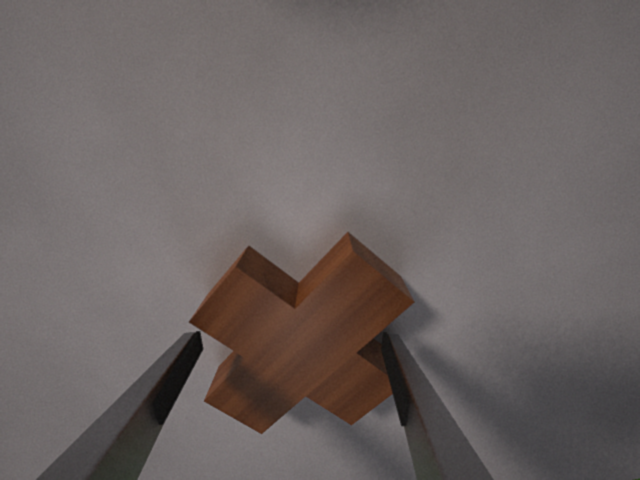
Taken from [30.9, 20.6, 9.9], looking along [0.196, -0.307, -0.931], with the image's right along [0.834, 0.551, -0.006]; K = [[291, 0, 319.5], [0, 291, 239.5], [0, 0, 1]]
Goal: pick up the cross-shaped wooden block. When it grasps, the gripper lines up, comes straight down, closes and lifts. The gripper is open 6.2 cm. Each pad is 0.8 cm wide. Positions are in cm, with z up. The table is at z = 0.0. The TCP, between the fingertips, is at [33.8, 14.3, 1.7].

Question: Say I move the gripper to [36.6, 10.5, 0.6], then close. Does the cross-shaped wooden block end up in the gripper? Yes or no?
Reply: No

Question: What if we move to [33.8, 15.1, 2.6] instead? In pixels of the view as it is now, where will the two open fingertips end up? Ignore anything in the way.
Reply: [202, 342] and [402, 343]
